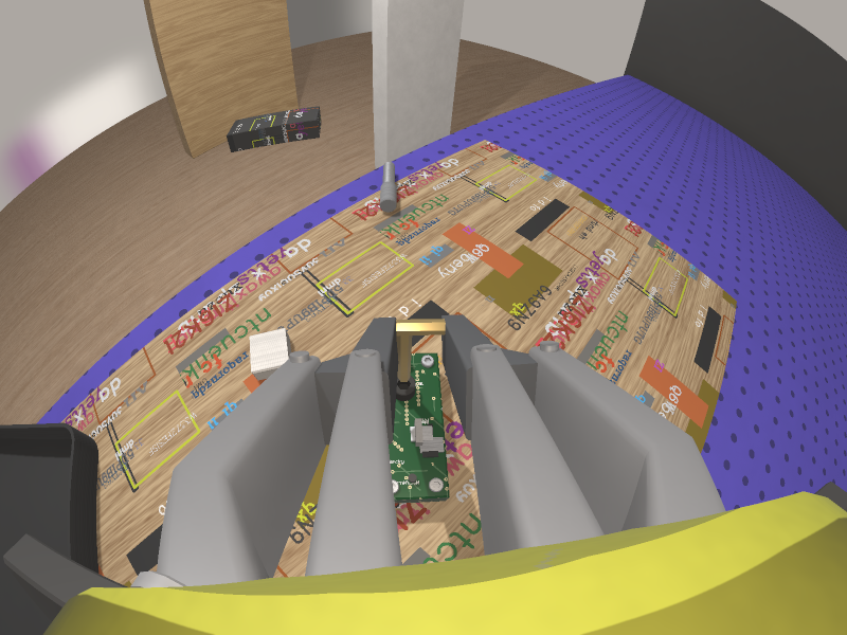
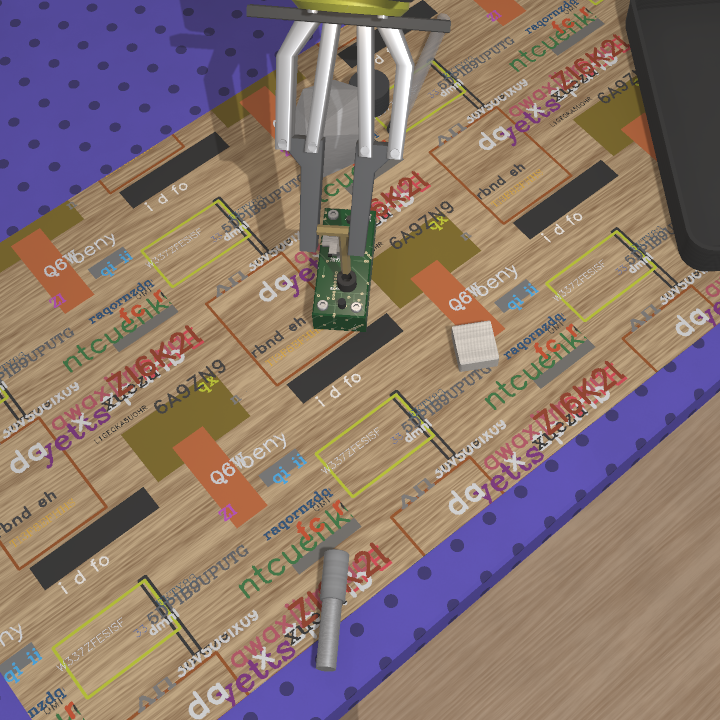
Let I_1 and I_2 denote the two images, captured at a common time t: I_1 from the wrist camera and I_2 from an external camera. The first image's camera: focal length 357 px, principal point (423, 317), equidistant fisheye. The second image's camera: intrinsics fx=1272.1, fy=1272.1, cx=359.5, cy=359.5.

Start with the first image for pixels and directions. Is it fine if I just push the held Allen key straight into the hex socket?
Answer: Yes. It's lined up and straight, so guide it straight in.
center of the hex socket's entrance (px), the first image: (403, 383)
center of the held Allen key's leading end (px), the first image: (403, 377)
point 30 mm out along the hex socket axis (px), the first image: (404, 350)
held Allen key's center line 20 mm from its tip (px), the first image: (404, 354)
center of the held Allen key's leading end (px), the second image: (345, 270)
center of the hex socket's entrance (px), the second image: (346, 277)
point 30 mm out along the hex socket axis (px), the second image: (344, 247)
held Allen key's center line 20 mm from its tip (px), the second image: (344, 250)
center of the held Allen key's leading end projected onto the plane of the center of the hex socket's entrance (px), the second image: (346, 277)
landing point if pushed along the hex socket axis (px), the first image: (403, 383)
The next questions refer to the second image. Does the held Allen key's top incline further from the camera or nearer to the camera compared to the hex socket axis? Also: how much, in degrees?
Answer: 0°
